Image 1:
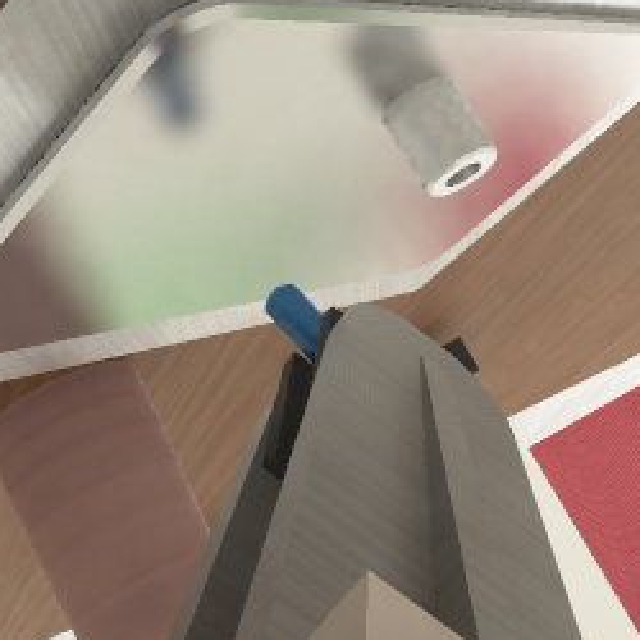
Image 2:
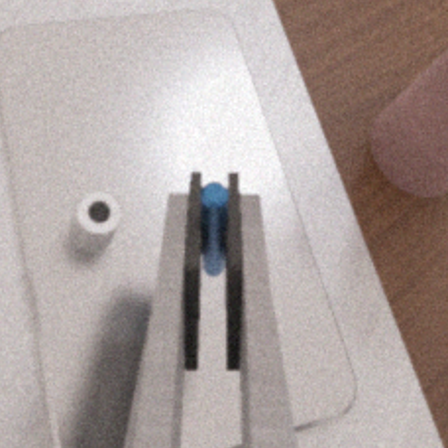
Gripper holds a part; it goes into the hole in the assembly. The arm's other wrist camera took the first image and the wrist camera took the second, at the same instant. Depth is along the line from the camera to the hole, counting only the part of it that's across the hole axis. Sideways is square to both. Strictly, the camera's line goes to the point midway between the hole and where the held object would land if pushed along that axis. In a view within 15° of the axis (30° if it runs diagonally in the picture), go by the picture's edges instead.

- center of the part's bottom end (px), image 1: (277, 294)
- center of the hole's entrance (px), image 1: (463, 174)
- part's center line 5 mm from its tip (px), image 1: (307, 328)
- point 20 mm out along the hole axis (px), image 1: (567, 339)
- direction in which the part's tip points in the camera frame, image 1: [-0.65, -0.62, 0.44]
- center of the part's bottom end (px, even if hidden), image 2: (213, 266)
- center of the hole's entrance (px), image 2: (99, 211)
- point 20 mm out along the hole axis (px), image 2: (117, 166)
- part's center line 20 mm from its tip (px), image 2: (213, 229)
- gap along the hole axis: 1.2 mm
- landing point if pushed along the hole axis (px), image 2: (211, 268)
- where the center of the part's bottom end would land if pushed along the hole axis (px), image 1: (271, 285)
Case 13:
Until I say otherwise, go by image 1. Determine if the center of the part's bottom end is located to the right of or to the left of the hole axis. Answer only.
left
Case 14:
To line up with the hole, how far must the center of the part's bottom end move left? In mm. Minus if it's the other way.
-22.9
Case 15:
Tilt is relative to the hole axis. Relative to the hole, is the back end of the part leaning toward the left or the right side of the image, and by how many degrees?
Toward the right side, 14 degrees
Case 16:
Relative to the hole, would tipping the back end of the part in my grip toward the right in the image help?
No
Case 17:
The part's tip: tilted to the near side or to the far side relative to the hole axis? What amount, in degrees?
7° to the far side
